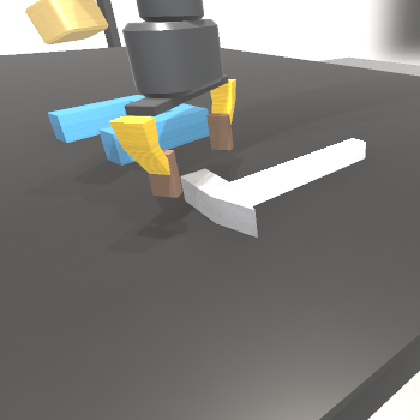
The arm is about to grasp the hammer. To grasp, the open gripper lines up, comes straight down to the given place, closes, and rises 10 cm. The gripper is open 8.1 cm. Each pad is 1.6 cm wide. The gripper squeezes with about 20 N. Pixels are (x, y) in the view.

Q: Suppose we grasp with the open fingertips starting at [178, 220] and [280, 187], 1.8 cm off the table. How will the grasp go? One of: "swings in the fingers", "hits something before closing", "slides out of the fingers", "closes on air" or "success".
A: success
